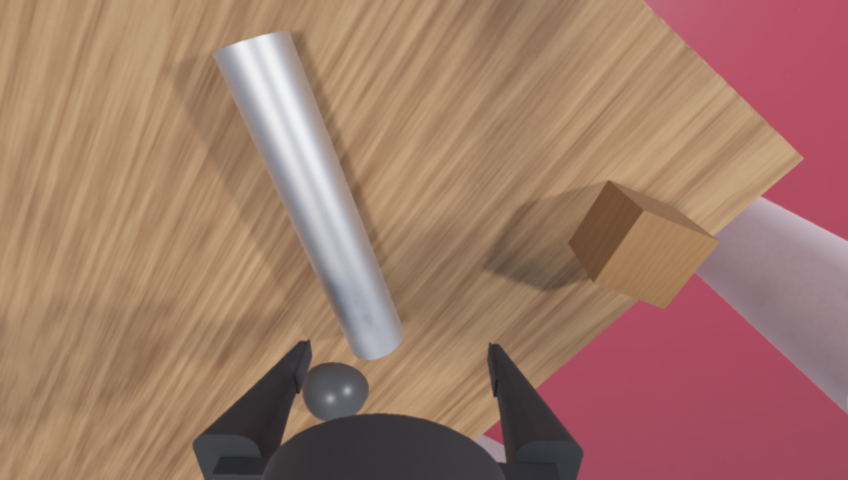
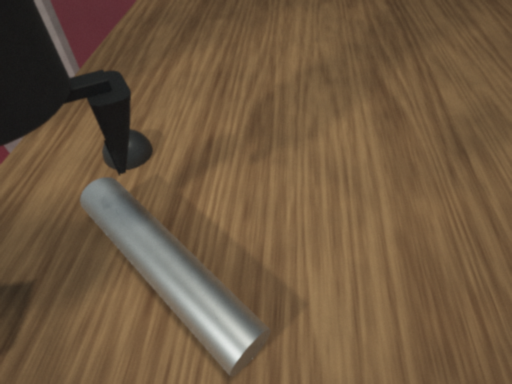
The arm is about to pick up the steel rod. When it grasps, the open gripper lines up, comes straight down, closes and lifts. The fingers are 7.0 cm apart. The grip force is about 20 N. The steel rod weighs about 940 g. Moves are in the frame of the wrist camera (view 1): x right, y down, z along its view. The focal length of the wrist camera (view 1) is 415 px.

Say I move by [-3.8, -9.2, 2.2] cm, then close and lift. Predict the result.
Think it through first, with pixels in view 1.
Open fingertips: [241, 132] and [396, 134]
Their height above the table: 1.1 cm
Way in: clear.
The fingers overlap it by 2.0 cm from their tips.
Width at the pads: 3.3 cm
Once gripped, the pads press on it about 15° from head-on.
Weight: about 940 g
Center of mass: [325, 216], 4.1 cm horizontally from the middle of where it's gripped
That's more twist than the pads can resist.
Answer: It swings in the fingers, since they grip too far from its center of mass.

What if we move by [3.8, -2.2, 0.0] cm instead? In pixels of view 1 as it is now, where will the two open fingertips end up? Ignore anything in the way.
[406, 293] and [583, 296]

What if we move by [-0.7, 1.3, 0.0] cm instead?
[295, 379] and [471, 383]
